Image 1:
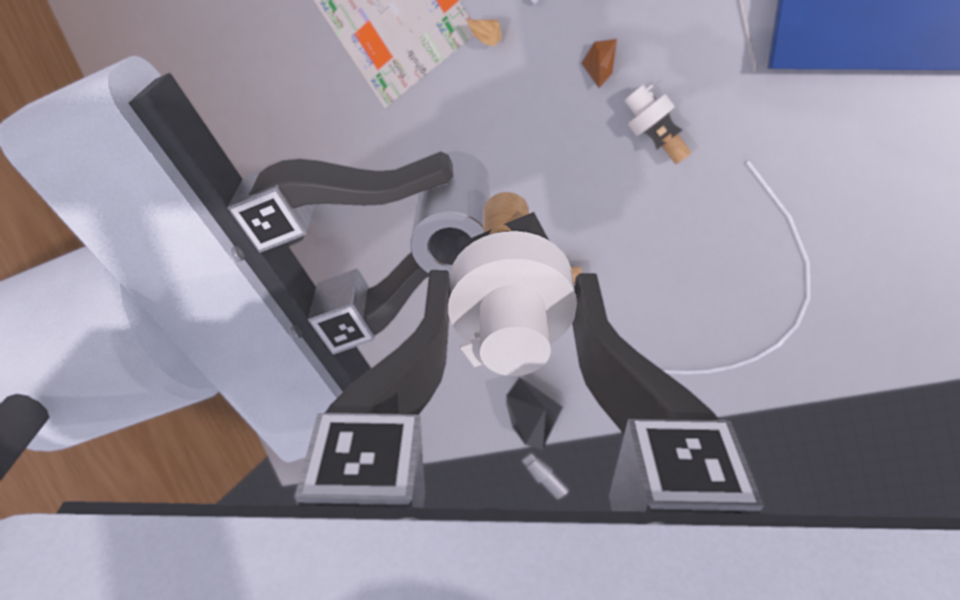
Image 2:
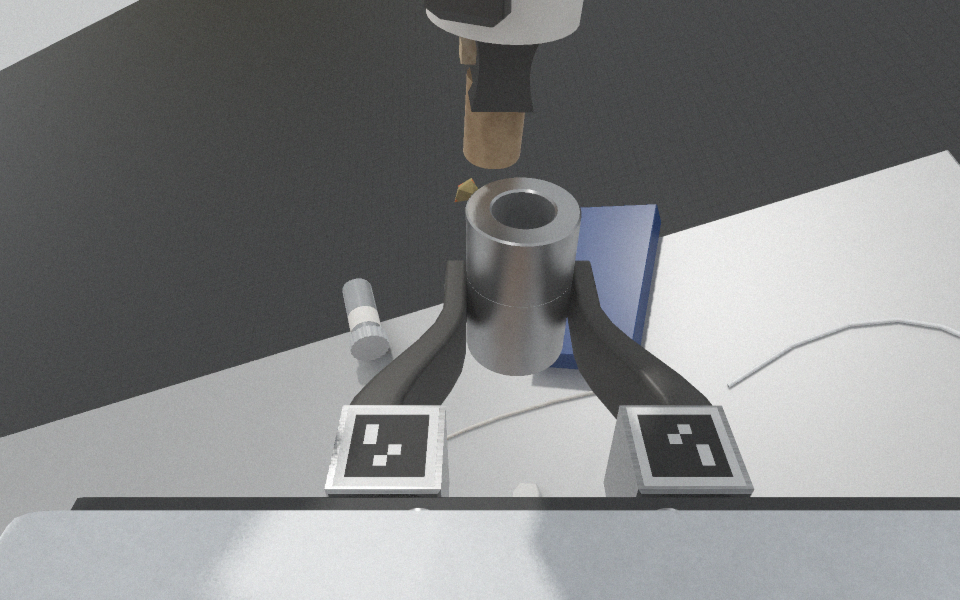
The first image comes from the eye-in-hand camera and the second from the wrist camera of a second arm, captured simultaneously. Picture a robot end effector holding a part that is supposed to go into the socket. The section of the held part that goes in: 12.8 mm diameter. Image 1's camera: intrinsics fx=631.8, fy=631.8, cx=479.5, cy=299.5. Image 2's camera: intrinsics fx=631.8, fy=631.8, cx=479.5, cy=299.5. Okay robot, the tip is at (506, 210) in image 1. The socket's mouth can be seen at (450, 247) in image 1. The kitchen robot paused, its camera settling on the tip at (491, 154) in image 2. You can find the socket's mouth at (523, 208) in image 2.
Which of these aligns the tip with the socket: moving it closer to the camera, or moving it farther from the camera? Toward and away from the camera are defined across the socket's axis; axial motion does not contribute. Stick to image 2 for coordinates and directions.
Closer
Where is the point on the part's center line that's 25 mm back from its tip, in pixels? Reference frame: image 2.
(500, 43)
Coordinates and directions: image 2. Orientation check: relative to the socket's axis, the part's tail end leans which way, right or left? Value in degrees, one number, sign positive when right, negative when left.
+3
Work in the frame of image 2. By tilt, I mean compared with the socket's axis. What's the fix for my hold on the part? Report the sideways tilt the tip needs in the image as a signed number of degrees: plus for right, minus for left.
3°
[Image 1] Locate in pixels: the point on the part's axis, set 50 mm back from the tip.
(514, 338)
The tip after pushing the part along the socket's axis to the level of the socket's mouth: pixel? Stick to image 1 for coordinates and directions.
(505, 209)
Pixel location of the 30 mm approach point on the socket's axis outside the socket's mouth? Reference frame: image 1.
(445, 313)
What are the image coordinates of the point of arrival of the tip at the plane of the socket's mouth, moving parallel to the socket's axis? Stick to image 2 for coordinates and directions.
(491, 158)
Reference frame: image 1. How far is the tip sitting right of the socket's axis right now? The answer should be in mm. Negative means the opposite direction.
+15.5
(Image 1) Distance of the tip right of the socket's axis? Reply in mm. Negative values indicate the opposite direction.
+15.5
